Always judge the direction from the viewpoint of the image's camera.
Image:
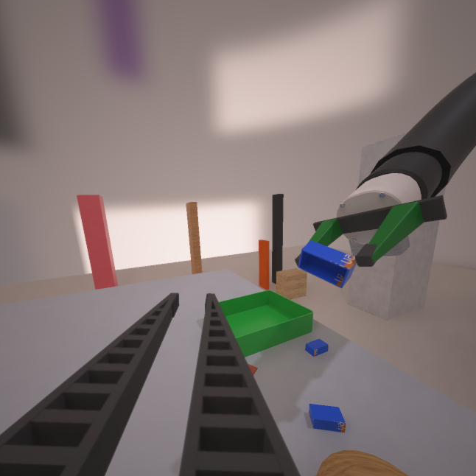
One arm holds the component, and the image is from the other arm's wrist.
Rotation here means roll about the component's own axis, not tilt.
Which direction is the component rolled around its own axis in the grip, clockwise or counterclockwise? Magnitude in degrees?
31.3 degrees clockwise
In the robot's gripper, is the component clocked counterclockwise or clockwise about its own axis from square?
clockwise
